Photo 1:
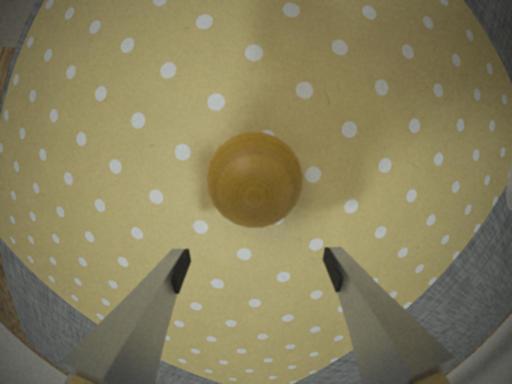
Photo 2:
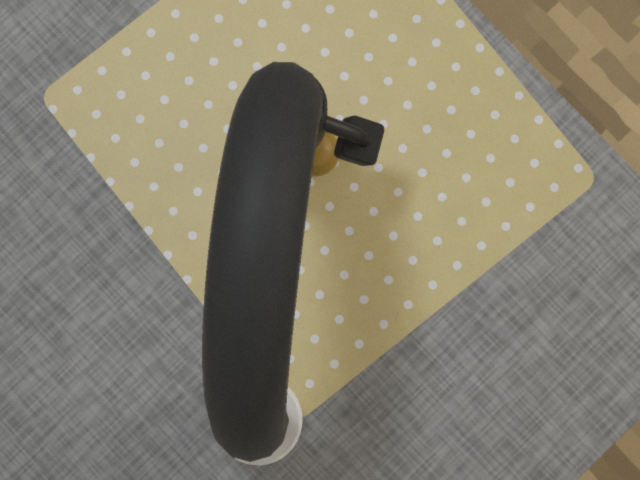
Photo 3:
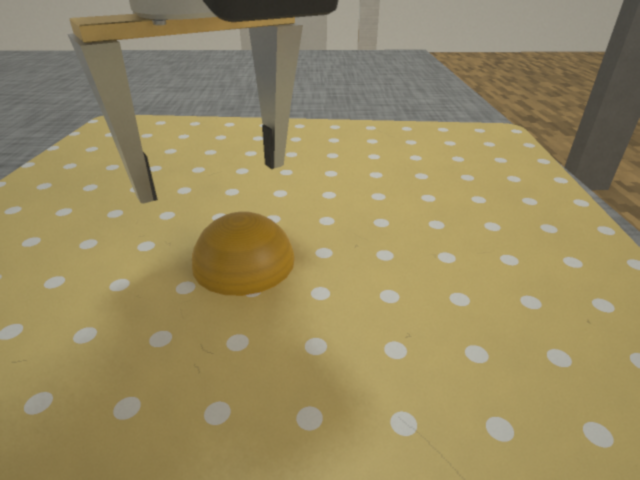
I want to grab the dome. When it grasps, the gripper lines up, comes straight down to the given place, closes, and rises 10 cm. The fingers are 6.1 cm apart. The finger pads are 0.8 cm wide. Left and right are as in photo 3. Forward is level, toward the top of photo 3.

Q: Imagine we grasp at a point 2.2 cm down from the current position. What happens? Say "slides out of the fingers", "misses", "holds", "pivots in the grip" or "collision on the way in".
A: slides out of the fingers

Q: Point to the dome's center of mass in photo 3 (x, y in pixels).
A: [242, 246]
